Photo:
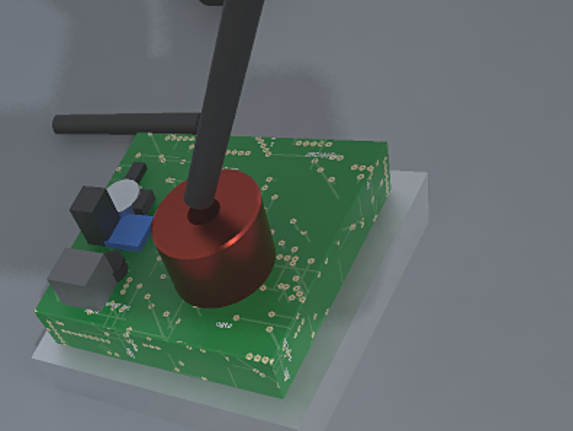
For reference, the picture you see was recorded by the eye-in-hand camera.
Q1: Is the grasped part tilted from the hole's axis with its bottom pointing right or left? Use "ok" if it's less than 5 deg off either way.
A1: Left

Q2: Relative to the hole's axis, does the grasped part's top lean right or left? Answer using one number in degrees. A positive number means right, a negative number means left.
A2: +25.9

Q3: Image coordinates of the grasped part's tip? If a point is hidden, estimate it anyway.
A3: [198, 198]

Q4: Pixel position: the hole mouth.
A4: [203, 211]

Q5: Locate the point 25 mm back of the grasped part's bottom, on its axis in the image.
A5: [239, 21]

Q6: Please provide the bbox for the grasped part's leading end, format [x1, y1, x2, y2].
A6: [183, 188, 213, 209]

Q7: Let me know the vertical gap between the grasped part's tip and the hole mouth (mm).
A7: 2.5 mm

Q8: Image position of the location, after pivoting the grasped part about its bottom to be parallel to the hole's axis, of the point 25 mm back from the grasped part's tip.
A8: [143, 46]

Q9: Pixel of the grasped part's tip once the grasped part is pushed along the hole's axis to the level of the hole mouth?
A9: [203, 210]

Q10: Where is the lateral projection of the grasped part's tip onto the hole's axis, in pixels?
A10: [199, 199]
